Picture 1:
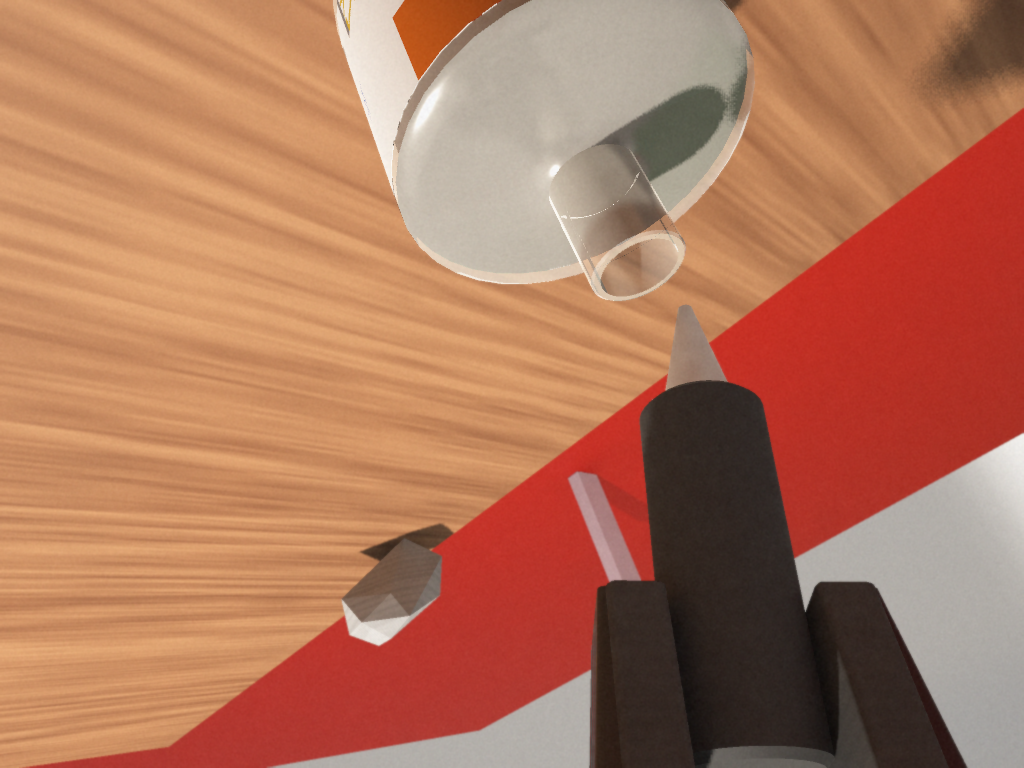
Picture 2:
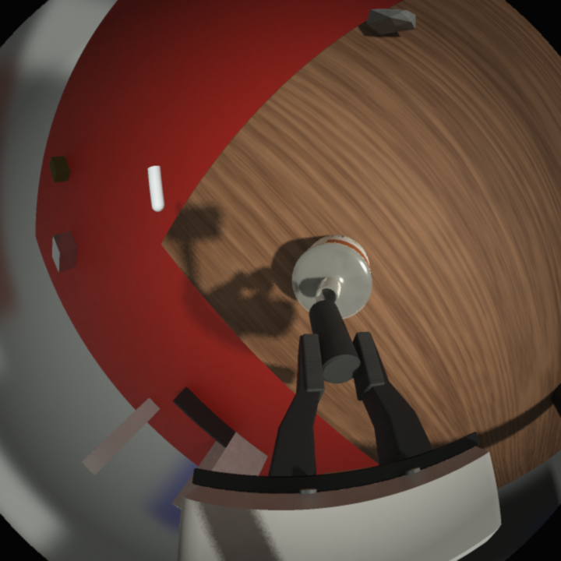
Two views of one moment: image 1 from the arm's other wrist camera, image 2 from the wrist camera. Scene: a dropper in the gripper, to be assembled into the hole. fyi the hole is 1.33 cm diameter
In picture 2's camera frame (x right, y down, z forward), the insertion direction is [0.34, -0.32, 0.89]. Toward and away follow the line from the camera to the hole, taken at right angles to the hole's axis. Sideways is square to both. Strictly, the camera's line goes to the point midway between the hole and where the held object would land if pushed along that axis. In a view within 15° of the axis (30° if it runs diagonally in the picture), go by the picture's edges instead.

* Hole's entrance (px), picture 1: (639, 268)
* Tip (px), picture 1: (684, 309)
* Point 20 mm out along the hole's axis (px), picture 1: (693, 368)
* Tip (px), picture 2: (318, 297)
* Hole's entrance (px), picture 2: (326, 297)
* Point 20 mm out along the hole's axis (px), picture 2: (322, 310)
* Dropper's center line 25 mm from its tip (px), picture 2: (325, 317)
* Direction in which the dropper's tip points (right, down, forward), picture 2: [0.01, -0.40, 0.92]
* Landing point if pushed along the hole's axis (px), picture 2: (320, 292)
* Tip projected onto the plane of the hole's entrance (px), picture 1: (664, 272)

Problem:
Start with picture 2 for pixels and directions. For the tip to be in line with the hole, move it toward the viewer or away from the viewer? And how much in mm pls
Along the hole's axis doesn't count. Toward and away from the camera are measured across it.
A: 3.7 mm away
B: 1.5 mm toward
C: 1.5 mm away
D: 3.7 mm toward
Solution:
C

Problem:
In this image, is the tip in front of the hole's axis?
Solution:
Yes

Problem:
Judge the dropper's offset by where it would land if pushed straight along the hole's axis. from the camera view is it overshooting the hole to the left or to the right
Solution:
to the left

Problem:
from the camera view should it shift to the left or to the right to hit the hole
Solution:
to the right

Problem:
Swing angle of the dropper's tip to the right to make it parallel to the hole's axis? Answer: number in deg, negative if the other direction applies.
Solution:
+19.0
